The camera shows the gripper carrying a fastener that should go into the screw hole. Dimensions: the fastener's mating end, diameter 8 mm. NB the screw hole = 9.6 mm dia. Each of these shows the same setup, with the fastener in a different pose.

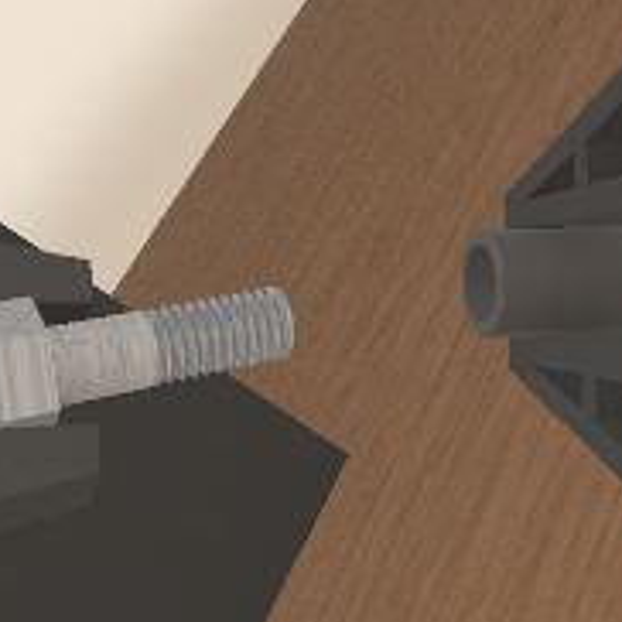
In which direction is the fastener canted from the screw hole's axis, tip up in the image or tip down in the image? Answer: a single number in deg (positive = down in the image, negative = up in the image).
-8

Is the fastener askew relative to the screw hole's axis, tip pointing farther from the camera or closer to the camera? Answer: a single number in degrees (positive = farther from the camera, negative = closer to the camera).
8

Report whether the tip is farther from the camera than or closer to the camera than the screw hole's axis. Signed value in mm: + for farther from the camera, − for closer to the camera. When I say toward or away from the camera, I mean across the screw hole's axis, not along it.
-2.8
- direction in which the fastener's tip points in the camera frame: [0.84, -0.11, 0.53]

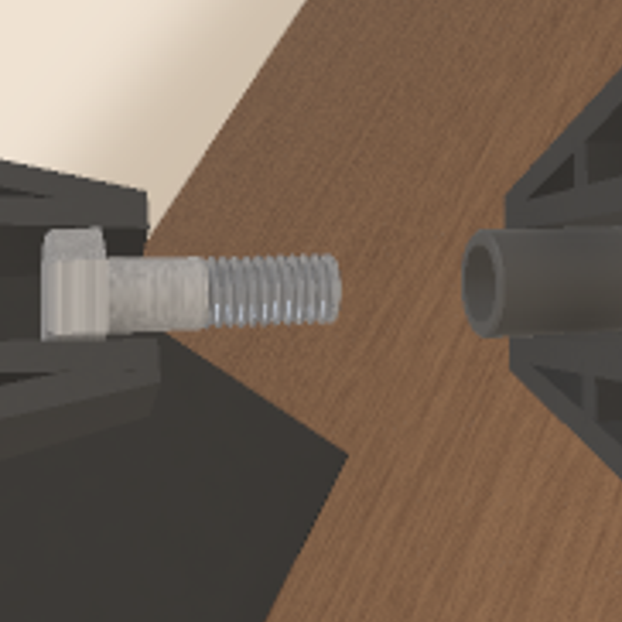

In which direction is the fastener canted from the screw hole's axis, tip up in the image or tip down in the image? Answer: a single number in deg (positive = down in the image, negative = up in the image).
0

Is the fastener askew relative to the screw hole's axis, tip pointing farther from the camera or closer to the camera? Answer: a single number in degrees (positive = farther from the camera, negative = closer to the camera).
0

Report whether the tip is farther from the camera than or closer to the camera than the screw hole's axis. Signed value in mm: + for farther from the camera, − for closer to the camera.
0.0
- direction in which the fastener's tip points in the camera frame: [0.91, 0.01, 0.41]

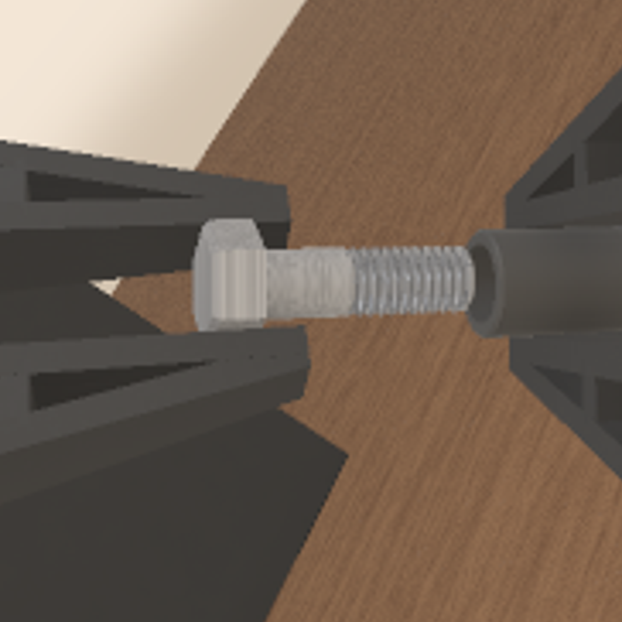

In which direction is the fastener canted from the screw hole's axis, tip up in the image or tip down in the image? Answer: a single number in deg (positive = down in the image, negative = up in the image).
0

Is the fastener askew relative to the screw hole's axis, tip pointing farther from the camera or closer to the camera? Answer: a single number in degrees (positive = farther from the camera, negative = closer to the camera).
0

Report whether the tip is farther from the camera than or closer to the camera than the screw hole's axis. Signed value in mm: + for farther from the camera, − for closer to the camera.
0.3
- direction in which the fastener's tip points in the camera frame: [0.91, 0.02, 0.41]

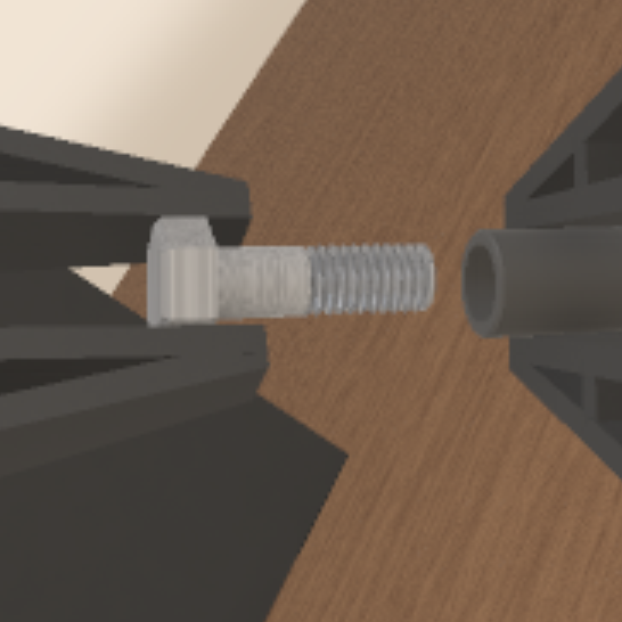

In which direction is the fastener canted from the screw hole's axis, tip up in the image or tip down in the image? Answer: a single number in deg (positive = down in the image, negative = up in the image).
0

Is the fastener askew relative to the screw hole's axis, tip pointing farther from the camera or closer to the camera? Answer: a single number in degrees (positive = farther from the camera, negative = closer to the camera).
0

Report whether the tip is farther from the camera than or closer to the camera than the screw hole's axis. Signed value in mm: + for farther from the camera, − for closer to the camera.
-1.1
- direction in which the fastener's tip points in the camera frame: [0.91, 0.01, 0.41]

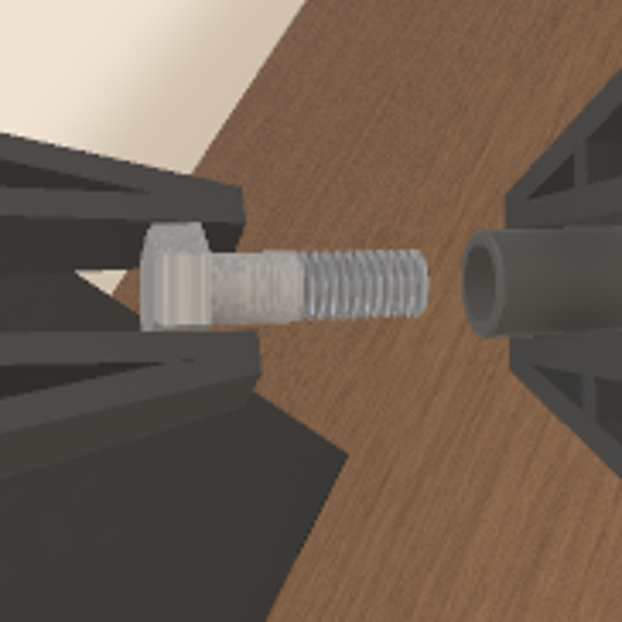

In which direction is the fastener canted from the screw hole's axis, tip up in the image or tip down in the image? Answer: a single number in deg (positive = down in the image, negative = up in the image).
0

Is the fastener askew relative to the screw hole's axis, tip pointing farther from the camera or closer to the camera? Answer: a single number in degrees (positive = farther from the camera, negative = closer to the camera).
0

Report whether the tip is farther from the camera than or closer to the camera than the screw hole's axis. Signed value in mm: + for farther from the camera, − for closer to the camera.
-0.6
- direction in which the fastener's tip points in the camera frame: [0.91, 0.02, 0.41]

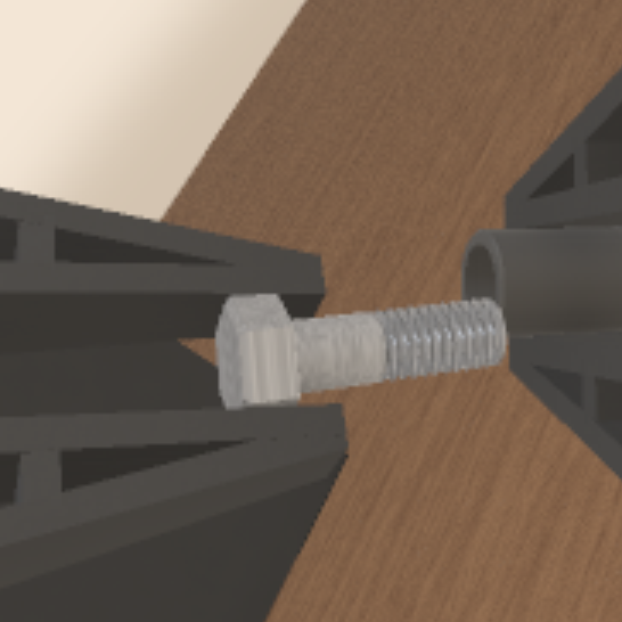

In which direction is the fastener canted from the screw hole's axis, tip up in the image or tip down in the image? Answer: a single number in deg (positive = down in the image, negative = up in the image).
-4

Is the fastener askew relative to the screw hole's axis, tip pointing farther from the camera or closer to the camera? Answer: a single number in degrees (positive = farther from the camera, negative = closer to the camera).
2

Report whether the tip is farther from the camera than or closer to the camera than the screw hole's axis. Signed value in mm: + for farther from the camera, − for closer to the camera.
-4.4
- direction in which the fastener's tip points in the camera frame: [0.90, -0.05, 0.44]
